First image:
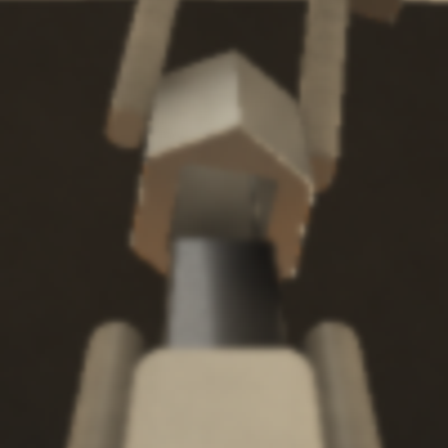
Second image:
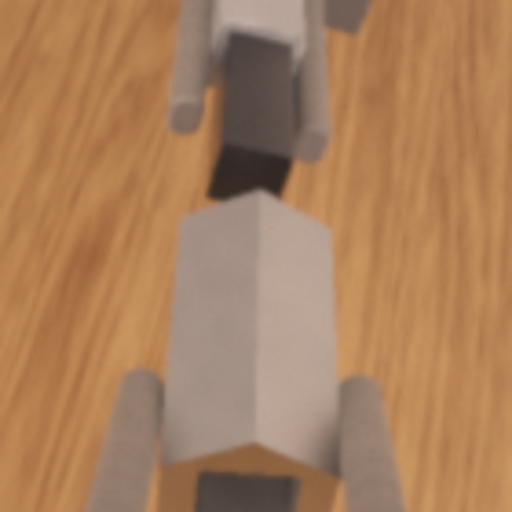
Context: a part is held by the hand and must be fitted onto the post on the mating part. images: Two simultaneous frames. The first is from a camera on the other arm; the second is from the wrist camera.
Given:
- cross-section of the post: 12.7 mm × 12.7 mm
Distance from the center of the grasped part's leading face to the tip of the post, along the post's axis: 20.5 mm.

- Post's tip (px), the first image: (224, 288)
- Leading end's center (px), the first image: (221, 216)
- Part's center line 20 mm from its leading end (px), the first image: (221, 173)
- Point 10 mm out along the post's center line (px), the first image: (224, 258)
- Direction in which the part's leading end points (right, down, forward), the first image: [0.01, 0.41, -0.91]
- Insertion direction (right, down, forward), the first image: [0.00, 0.43, -0.90]
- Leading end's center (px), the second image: (252, 253)
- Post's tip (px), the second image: (249, 179)
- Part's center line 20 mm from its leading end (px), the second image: (249, 349)
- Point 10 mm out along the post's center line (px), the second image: (248, 217)
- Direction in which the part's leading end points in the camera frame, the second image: [0.02, -0.76, 0.65]
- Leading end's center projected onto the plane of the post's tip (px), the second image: (254, 170)
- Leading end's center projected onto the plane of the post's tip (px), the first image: (221, 273)
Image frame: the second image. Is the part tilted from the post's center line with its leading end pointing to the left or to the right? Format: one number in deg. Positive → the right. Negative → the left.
0
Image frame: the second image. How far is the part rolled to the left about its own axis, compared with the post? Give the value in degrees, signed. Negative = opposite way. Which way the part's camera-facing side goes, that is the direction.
10
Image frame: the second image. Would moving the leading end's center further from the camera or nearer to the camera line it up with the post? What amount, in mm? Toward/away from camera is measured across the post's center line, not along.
2 mm further
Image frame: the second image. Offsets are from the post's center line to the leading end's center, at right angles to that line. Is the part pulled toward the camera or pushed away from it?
pulled
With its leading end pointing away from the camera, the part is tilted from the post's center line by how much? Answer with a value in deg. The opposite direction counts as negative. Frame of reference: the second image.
-1
